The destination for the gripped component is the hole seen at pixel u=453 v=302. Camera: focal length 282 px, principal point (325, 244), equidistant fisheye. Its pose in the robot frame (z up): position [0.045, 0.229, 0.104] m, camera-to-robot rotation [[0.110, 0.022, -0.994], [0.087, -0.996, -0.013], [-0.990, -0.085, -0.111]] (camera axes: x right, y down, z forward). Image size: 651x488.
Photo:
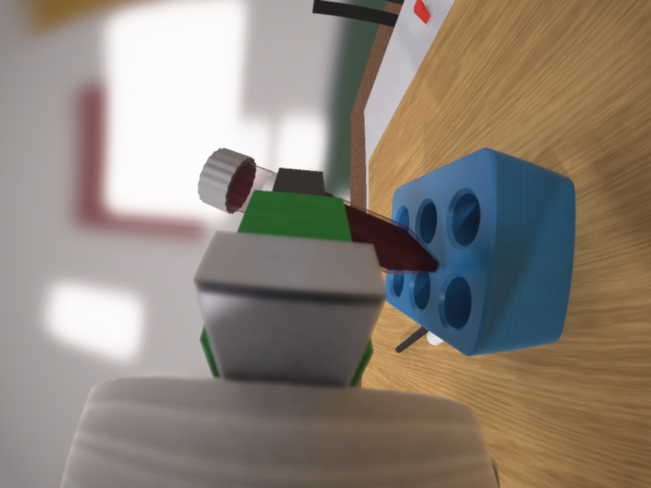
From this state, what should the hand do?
Tilt the gripped component's tail end 19° down in the image and 6° toward the camera, pivoting on its leading end. Move the gripped component 14.0 mm down in the image and 6.5 mm toward the camera. Then guide it straight in.

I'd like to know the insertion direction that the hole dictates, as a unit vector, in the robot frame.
[0.00, 0.00, -1.00]

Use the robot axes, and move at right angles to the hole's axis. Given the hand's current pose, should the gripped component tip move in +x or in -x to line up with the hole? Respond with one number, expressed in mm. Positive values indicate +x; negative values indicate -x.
8.3

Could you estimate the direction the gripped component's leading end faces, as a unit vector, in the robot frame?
[0.15, -0.30, -0.94]
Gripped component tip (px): (437, 267)
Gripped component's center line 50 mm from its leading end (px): (325, 219)
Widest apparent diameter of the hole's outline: 53 px
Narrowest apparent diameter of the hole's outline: 28 px
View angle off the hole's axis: 57°
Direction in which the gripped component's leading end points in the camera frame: [0.92, 0.39, -0.04]
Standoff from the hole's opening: 4.8 mm
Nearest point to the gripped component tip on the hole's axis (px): (443, 302)
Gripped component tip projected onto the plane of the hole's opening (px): (447, 268)
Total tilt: 20°
